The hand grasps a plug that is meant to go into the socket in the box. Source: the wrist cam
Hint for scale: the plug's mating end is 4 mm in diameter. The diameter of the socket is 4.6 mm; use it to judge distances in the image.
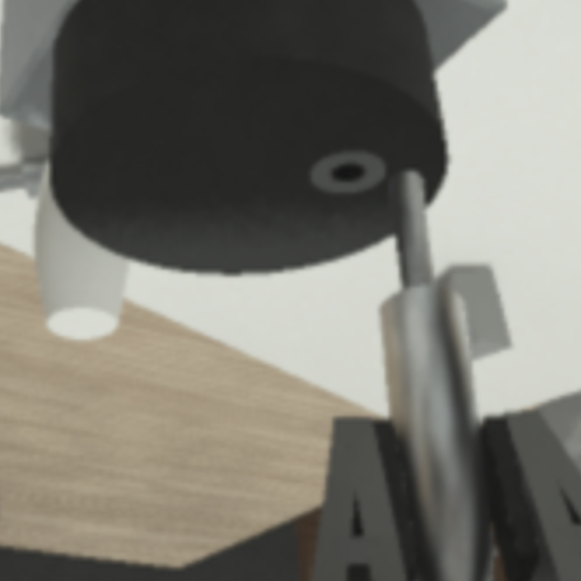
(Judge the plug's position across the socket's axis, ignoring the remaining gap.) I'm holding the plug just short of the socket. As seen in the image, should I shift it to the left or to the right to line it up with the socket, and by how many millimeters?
To the left, 6.7 mm

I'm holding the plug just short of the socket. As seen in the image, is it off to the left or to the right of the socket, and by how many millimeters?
To the right, 6.7 mm

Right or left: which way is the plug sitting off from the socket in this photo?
right

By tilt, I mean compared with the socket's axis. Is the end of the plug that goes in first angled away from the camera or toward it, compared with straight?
away

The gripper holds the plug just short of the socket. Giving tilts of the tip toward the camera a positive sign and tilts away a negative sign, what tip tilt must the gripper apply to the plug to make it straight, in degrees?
+4°

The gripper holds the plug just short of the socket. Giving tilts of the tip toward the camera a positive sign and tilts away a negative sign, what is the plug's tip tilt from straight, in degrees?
-4°

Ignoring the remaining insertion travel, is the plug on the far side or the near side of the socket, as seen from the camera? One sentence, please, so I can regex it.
It is on the near side.

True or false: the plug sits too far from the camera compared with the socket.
False

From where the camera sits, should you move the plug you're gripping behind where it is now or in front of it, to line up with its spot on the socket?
Behind
